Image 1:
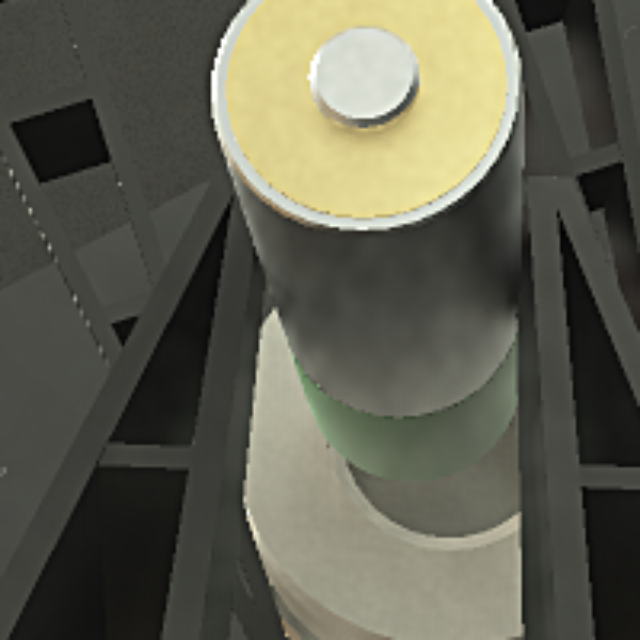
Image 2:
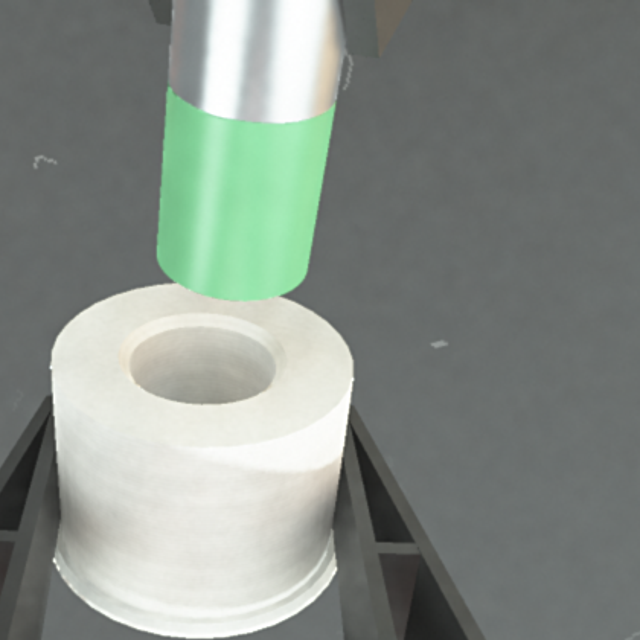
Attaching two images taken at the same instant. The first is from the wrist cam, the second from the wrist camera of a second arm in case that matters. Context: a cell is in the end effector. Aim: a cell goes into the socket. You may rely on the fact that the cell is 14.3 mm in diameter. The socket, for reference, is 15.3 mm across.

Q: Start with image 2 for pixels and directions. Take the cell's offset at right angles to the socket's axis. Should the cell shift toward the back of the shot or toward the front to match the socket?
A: Toward the back
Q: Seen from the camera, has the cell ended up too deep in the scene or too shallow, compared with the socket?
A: Too shallow
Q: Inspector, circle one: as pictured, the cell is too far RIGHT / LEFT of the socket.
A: Right
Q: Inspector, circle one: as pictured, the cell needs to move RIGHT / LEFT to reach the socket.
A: Left
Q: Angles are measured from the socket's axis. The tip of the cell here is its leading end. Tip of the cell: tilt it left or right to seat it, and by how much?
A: Right by 3°
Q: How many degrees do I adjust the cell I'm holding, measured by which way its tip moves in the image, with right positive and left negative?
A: 3°
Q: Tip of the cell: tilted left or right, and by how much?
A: Left by 3°
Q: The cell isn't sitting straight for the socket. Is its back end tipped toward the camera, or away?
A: Toward
